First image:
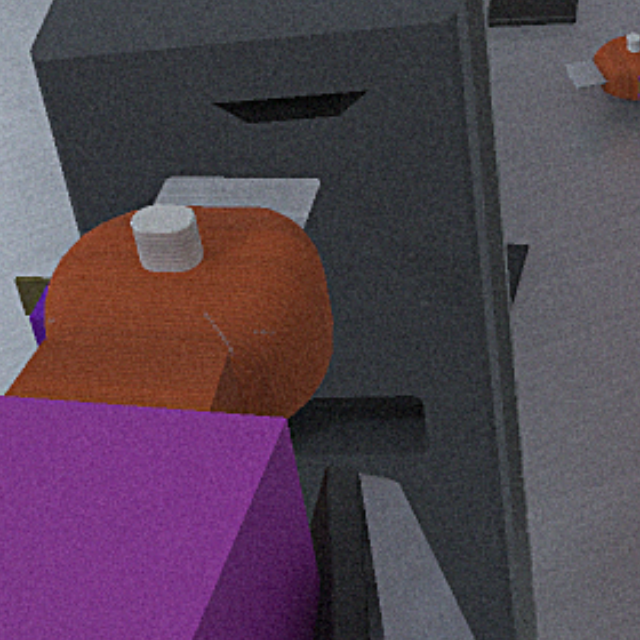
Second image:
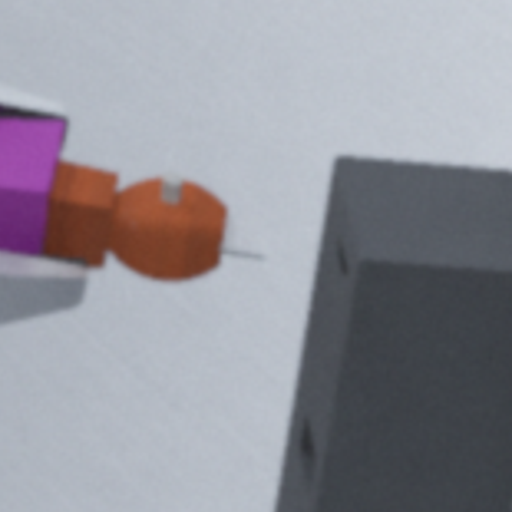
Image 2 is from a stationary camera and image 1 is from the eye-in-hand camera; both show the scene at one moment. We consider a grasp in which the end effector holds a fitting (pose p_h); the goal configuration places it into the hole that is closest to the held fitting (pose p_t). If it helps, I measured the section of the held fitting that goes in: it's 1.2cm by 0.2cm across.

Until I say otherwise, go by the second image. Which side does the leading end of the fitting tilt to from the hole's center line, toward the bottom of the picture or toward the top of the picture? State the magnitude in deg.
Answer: 3.6° down
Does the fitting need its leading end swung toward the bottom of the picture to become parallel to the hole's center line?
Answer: no
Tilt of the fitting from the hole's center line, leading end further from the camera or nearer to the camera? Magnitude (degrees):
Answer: 7.8° nearer
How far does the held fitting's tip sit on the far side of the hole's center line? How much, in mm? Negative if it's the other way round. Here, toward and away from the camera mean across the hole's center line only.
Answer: 2.2
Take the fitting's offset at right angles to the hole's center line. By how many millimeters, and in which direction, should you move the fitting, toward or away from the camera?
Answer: 2.2 mm toward the camera
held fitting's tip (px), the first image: (245, 188)
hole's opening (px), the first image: (291, 108)
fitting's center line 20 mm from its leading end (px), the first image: (167, 367)
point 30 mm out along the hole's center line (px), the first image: (253, 355)
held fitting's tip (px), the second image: (267, 243)
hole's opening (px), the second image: (342, 258)
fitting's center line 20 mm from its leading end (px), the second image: (136, 224)
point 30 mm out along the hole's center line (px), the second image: (144, 242)
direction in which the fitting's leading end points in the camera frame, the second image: [0.99, 0.14, 0.02]
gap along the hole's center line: 11.1 mm
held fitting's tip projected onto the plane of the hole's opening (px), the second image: (340, 249)
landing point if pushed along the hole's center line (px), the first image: (259, 109)
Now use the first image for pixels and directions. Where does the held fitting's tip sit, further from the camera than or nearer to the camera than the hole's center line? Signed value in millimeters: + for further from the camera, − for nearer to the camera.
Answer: 0.6
